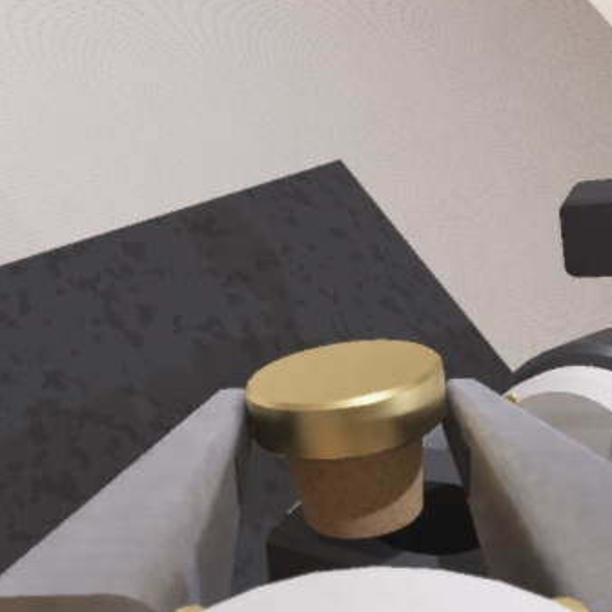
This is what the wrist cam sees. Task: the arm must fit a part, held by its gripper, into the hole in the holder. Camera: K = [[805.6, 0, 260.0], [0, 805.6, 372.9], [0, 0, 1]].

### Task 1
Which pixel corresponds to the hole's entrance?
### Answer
(431, 515)

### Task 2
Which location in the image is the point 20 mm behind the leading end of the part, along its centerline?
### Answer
(349, 421)

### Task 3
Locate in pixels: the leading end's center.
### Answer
(363, 508)

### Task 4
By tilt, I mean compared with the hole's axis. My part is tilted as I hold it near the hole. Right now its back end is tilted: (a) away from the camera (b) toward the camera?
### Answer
a

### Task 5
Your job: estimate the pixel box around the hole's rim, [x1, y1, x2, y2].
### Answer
[361, 481, 503, 555]

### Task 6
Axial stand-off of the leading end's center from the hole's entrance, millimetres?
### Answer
1.8 mm

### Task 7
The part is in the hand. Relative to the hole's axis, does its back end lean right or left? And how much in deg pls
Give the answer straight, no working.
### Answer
7° left

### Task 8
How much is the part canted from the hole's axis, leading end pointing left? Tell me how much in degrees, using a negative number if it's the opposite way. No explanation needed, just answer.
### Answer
-7

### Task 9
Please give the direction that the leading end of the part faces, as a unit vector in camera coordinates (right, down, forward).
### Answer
[0.18, 0.94, 0.29]

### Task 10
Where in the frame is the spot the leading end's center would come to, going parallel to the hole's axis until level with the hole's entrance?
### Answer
(363, 515)

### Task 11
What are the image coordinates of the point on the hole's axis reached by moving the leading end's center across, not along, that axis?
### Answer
(431, 508)
